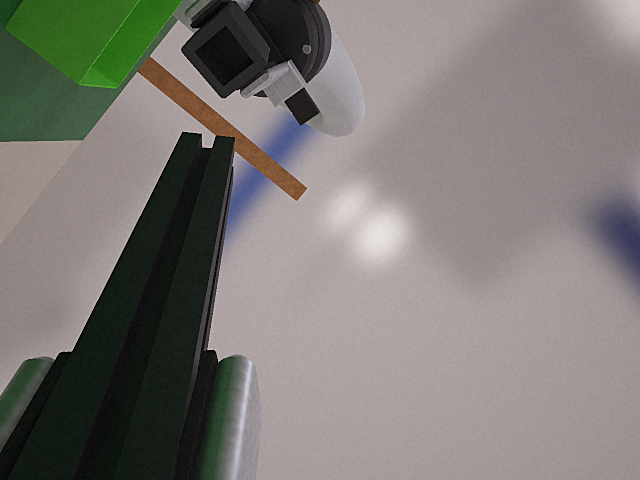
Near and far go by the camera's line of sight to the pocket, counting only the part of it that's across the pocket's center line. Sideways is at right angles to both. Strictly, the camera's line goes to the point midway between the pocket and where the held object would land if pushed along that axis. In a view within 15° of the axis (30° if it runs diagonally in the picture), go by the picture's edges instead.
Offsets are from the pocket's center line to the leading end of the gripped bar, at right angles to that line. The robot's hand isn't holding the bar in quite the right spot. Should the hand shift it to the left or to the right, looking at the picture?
It should shift it to the left.

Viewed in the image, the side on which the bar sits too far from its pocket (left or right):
Right

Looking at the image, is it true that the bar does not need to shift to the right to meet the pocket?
Yes

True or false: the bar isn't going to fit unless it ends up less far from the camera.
True

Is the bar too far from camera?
Yes

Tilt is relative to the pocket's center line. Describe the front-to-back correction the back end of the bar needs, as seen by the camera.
Leaning away from the camera

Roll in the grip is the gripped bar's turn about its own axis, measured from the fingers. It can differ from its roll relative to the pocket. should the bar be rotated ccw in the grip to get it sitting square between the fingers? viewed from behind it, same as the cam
yes
